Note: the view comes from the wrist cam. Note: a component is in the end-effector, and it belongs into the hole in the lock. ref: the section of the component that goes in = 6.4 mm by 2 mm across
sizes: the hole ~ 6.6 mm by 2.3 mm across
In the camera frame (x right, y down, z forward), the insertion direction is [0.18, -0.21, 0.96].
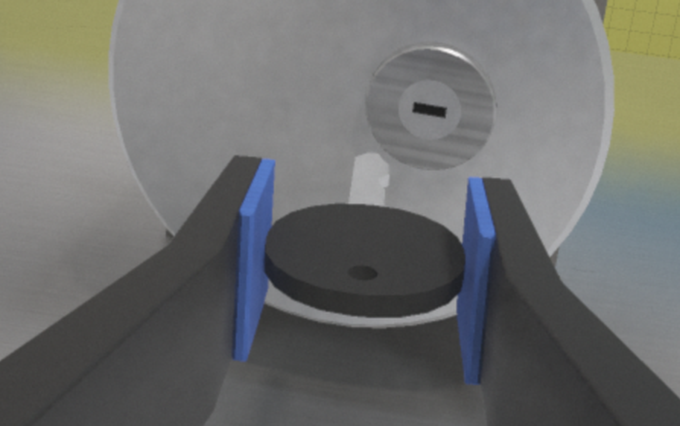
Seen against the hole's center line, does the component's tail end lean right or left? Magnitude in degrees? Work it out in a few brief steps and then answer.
Leading end at [373, 158]
50 mm back along its center line: [360, 294]
If it were straight, that would be at [317, 311]
The difference has a component of 36.5 px right
At about 7.84 px/mm, that's 36.5 / 7.84 = 4.7 mm
Its tail end leans asin(4.7 / 50) = 5° that way, so its leading end points left
Answer: Right, 5°

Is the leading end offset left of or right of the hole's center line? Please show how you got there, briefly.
Leading end at [373, 158], hole at [429, 110]
Gap along the axis ≈ 14.7 mm
Pushed straight in, it lands at [383, 129]
Its miss has a component of 38.4 px left
Scale that way ≈ 5.07 px/mm
Offset = 38.4 / 5.07 = 7.6 mm
Answer: Left

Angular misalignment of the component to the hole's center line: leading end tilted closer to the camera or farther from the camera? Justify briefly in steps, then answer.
If it were straight, the component would be seen about 24° from end-on
It's seen about 20° from end-on
Its tail end leans 24 - 20 = 4° closer to the camera, so its leading end points farther from the camera
Answer: Farther

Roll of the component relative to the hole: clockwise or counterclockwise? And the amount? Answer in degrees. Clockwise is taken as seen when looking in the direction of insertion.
Counterclockwise, 4°

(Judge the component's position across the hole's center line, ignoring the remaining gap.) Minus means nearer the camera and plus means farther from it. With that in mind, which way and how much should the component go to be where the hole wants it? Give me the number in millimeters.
-6.8 mm

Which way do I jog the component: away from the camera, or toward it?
toward

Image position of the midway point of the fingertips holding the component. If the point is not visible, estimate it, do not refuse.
[366, 233]

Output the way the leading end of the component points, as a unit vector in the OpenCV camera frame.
[0.07, -0.16, 0.98]

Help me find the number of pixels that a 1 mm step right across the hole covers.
5.1
